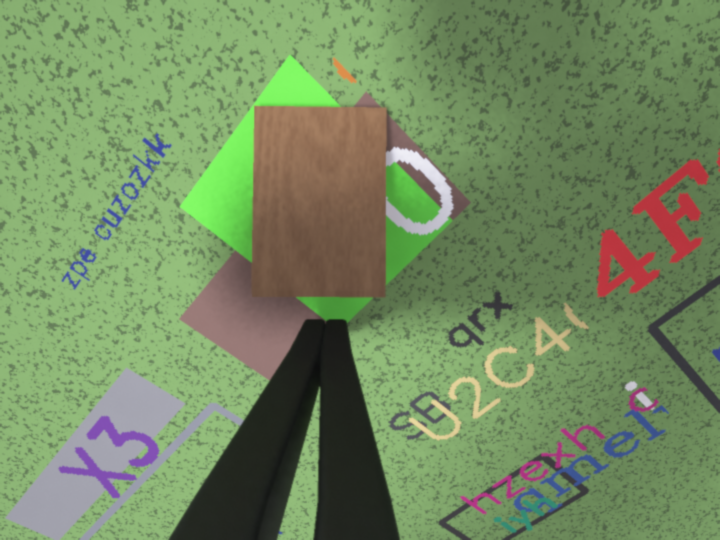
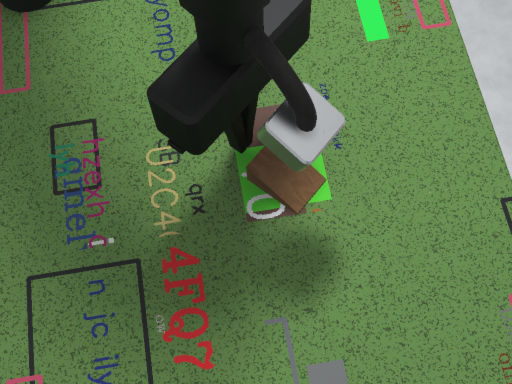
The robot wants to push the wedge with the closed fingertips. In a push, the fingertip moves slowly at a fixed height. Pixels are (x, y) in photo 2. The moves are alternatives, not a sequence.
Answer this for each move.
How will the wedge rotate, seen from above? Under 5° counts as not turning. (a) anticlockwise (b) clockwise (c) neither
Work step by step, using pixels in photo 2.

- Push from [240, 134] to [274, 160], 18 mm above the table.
Center of mass: [280, 171]
The line of the push goes through the center of mass.
That leaves almost no lever to turn it.
Answer: c

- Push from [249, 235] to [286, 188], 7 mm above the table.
Center of mass: [280, 171]
Looking along the push, its line passes 13 mm right of the center of mass.
Pushing on the right turns it counterclockwise.
Answer: a
